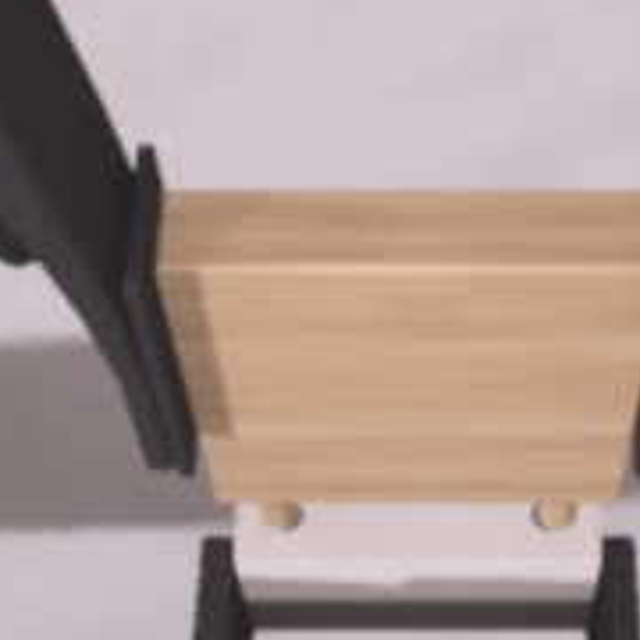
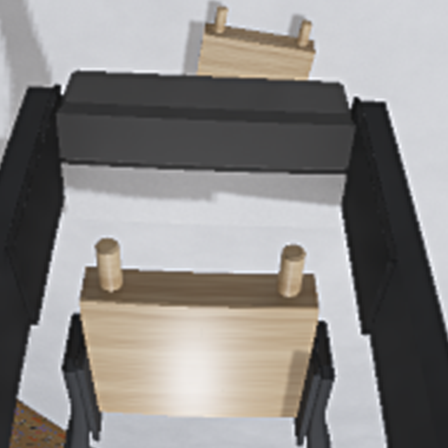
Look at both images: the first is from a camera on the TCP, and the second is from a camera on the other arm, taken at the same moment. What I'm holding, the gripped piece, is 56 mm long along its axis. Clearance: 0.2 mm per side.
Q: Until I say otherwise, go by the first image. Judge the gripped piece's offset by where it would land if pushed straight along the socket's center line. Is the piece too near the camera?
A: Yes
